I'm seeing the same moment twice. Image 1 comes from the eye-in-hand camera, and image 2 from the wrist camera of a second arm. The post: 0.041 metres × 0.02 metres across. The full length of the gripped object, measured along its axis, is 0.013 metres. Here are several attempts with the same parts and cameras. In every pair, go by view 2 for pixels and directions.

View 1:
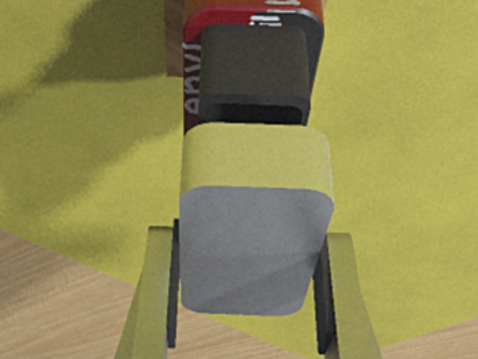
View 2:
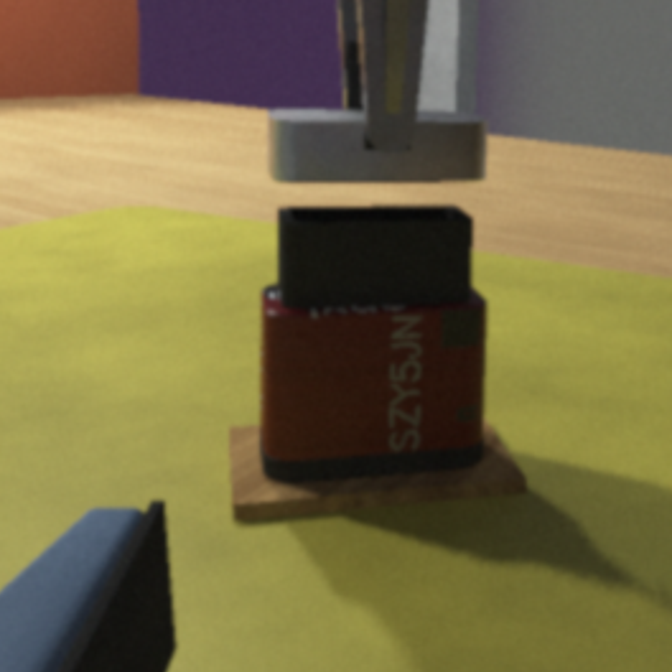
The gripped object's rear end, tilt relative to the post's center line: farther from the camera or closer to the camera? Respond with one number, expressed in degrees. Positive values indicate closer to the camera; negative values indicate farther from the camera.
0
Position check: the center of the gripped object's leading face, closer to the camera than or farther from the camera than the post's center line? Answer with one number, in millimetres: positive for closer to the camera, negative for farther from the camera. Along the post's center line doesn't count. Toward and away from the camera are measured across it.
0.0
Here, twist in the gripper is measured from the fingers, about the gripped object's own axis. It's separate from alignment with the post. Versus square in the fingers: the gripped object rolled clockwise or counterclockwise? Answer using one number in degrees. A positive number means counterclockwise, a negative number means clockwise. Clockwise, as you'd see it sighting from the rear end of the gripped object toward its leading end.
0
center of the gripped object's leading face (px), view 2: (375, 174)
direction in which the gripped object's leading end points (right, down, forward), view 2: [-0.03, 0.99, 0.14]

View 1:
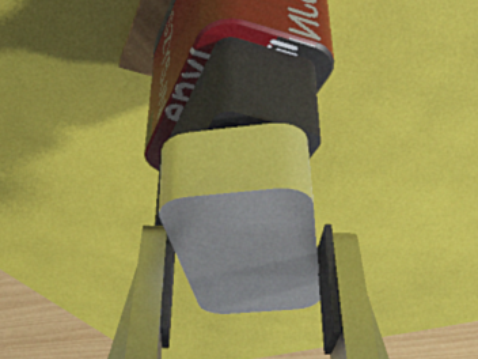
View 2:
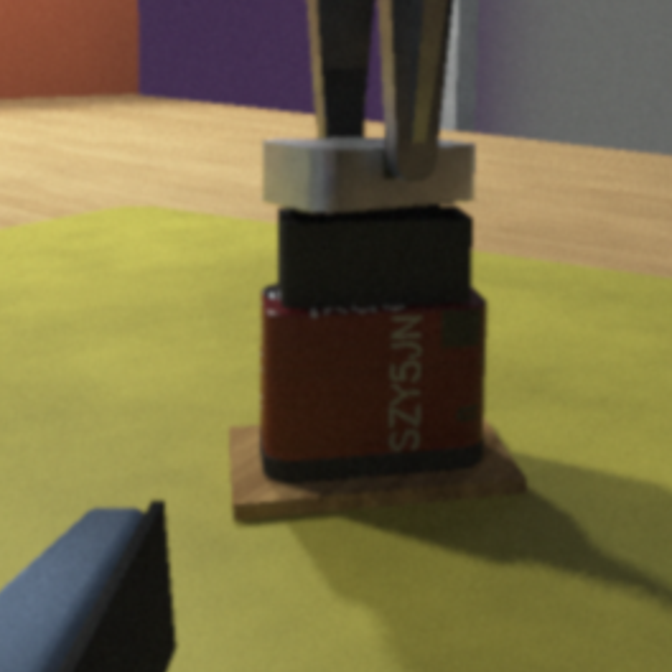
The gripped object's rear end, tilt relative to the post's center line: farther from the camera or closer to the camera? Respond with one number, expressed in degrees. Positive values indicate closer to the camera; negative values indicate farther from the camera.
-2
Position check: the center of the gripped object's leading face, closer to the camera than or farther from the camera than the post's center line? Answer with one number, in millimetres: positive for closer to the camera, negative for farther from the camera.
-3.2
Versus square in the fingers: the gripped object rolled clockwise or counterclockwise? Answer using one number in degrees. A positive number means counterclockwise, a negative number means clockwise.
11
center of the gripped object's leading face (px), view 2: (371, 200)
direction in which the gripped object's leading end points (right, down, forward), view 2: [-0.04, 0.99, 0.09]

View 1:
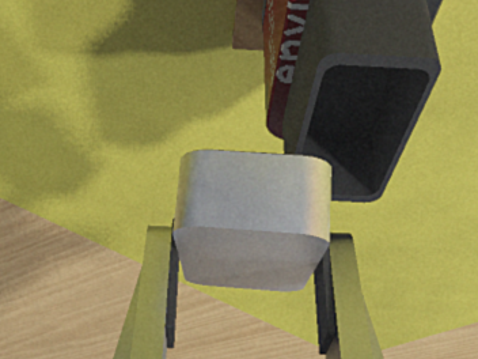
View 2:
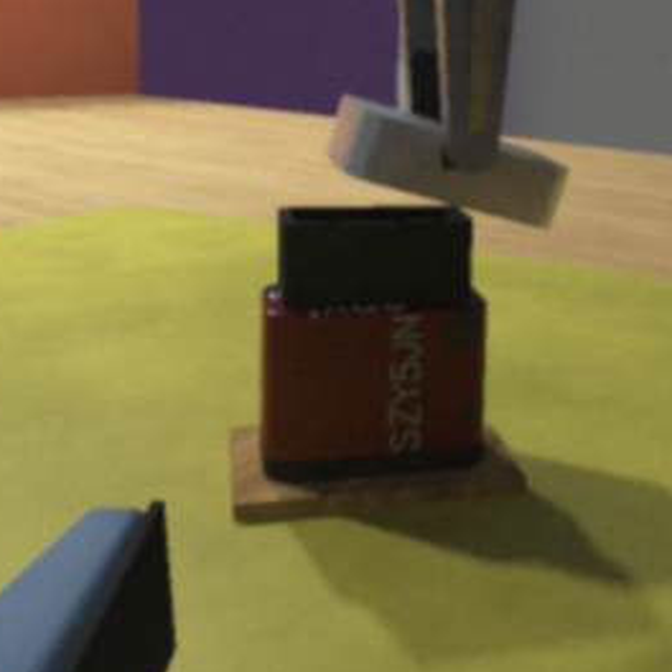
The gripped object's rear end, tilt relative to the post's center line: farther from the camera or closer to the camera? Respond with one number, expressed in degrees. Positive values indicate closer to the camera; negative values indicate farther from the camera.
-1
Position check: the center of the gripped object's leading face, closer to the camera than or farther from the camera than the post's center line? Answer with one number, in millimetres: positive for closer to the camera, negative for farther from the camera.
15.8
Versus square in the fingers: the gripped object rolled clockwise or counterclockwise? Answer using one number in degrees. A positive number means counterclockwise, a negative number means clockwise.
2
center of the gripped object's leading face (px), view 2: (437, 192)
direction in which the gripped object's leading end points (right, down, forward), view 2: [-0.31, 0.95, 0.09]

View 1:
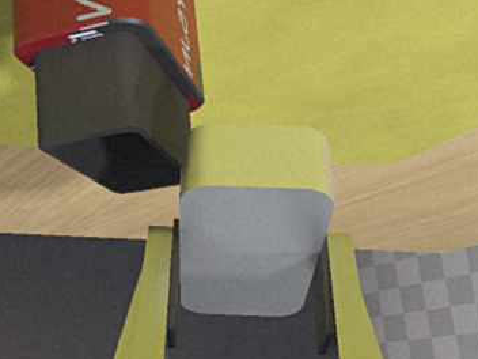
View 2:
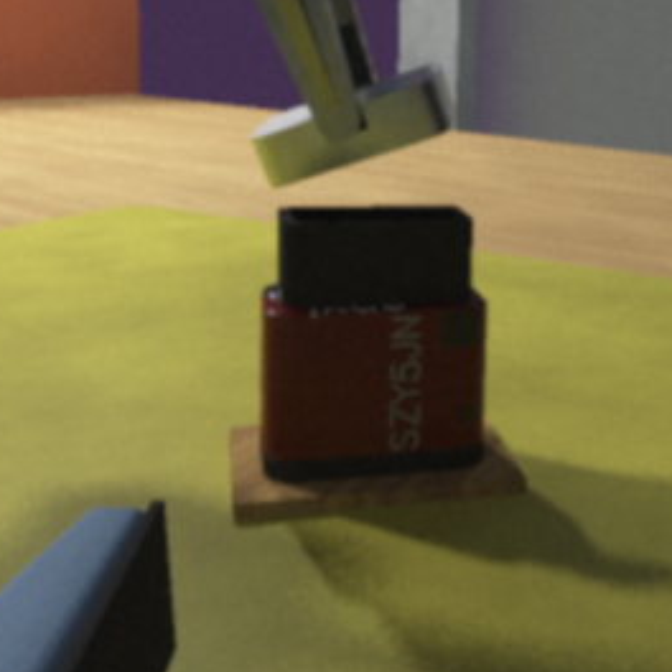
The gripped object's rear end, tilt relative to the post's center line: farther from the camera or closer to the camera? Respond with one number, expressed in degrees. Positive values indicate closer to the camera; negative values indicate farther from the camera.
5
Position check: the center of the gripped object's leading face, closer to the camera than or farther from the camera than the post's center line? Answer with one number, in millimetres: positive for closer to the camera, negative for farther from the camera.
-23.6
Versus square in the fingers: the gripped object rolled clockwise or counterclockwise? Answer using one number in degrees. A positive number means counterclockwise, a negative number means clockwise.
0
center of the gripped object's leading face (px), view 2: (365, 149)
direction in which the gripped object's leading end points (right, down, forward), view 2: [0.32, 0.91, 0.25]

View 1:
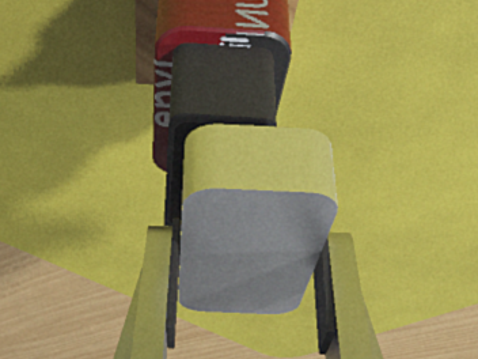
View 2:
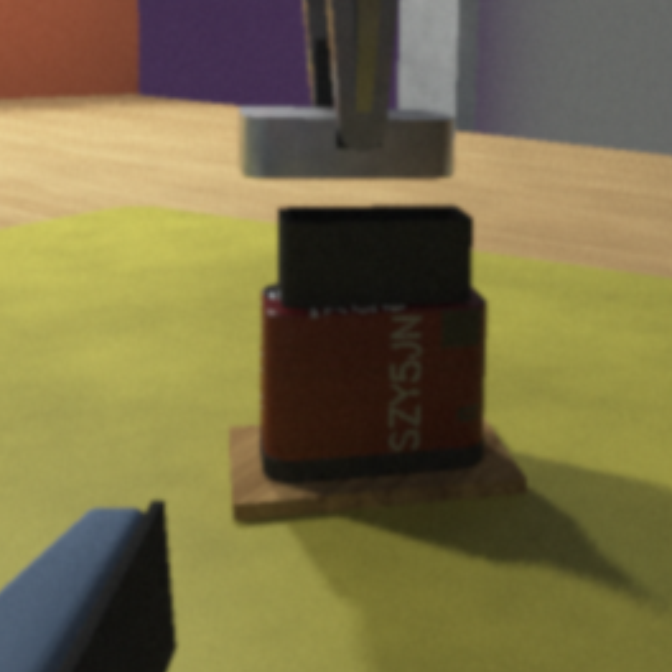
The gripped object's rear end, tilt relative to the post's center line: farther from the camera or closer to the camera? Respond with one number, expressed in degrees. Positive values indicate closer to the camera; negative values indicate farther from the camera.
0
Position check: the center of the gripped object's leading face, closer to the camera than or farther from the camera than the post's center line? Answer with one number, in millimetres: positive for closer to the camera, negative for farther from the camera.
-5.0
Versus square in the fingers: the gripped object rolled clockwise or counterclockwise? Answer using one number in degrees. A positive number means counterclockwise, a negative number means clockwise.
-2
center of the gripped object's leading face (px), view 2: (345, 170)
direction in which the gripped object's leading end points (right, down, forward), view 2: [-0.04, 0.99, 0.13]
